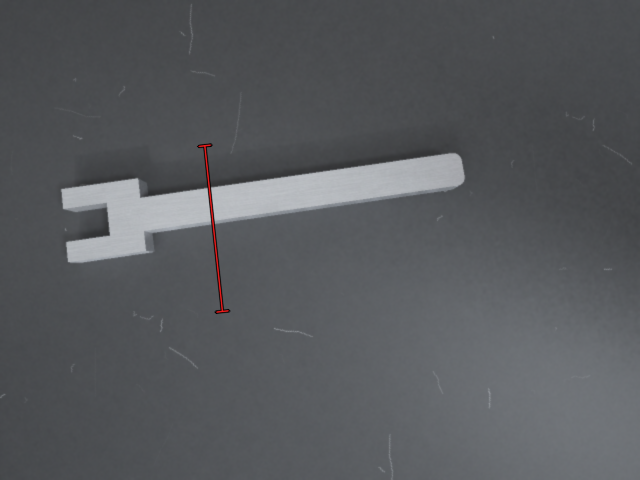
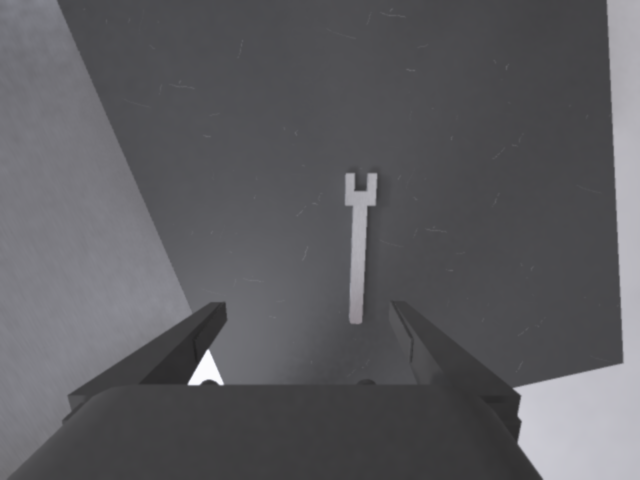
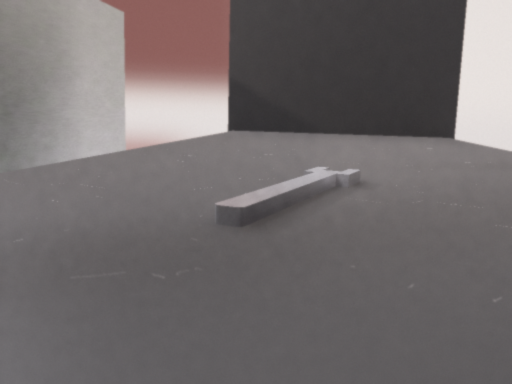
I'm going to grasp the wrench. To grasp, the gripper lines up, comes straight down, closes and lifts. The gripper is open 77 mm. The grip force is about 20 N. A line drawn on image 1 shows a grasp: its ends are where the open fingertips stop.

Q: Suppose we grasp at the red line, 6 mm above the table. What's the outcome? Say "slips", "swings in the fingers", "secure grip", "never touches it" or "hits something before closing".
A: secure grip
